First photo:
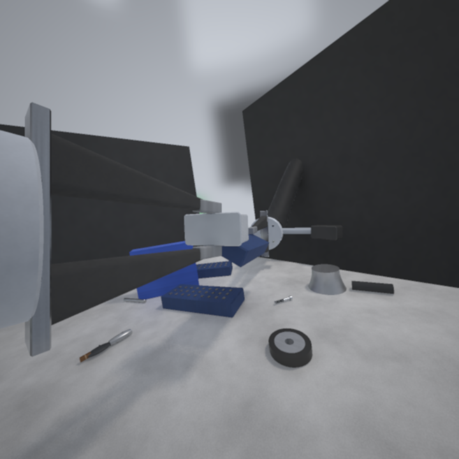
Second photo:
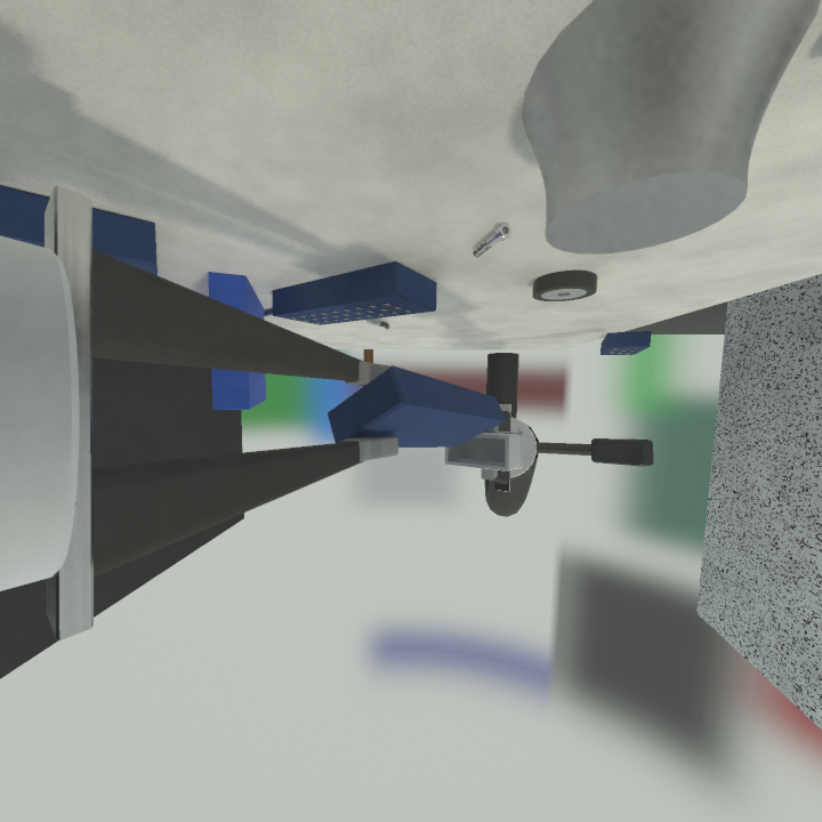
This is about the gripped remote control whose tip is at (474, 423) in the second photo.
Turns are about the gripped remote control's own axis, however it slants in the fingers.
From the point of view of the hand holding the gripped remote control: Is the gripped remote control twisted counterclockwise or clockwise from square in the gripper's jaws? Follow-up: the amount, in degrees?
Counterclockwise, 26.6°
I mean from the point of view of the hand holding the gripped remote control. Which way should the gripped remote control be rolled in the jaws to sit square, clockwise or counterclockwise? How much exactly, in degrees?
Clockwise, 26.6°
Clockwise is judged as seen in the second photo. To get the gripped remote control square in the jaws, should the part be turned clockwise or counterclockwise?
Clockwise
